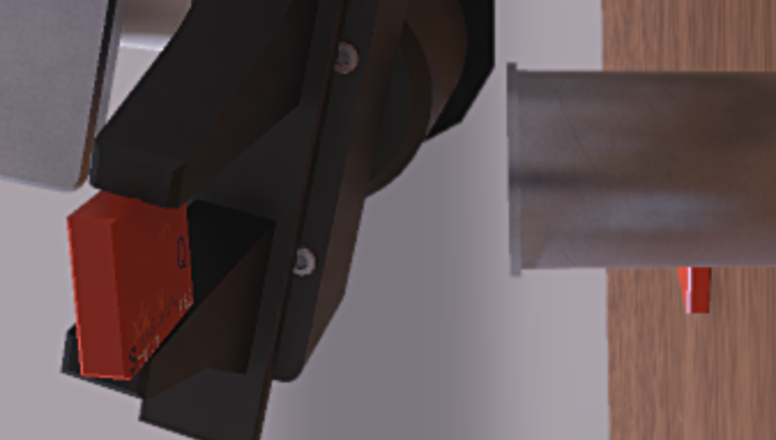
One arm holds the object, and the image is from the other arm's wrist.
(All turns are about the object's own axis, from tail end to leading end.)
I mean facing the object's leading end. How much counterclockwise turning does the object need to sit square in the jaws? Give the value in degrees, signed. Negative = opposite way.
-14
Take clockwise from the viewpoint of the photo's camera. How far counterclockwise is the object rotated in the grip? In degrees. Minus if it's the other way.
+14
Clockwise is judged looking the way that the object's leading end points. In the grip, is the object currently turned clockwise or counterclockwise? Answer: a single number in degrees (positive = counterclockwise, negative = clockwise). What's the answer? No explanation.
-14
